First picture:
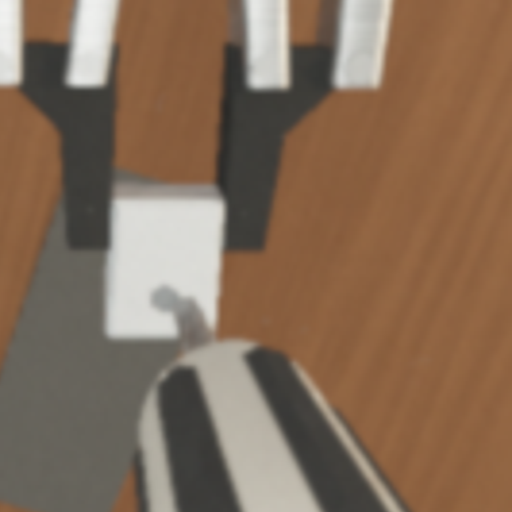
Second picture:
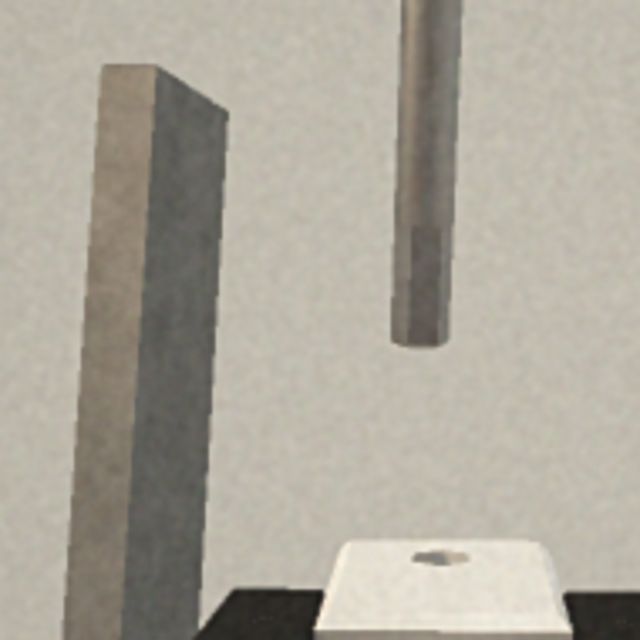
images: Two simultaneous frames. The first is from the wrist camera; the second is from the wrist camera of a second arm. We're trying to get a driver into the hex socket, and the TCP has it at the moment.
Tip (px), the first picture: (186, 308)
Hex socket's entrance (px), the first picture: (164, 299)
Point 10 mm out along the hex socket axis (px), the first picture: (168, 314)
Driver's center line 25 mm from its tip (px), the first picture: (196, 337)
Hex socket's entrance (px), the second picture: (441, 557)
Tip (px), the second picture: (419, 343)
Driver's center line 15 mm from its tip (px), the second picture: (426, 161)
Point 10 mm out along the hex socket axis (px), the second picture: (443, 442)
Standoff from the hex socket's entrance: 18.9 mm
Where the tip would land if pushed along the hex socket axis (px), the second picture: (417, 568)
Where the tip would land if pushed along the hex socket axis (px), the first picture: (177, 279)

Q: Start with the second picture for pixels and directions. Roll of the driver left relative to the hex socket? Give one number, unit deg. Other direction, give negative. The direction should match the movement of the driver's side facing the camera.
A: +22

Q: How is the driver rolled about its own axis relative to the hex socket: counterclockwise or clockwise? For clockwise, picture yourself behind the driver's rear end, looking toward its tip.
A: Clockwise

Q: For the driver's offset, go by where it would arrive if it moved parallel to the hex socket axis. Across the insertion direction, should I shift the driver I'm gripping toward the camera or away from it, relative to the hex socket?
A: I should shift it away from the camera.

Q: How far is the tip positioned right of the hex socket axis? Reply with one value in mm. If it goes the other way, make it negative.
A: -2.1

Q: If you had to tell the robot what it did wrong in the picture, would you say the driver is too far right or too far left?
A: I'd say it's too far left.

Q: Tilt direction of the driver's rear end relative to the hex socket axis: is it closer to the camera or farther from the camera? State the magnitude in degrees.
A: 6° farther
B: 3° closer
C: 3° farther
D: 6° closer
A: D

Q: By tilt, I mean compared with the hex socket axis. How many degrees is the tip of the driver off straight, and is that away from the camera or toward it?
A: 6°, away from the camera

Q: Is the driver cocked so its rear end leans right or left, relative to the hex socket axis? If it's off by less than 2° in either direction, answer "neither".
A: neither

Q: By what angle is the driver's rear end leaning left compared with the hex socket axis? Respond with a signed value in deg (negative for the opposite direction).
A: -1
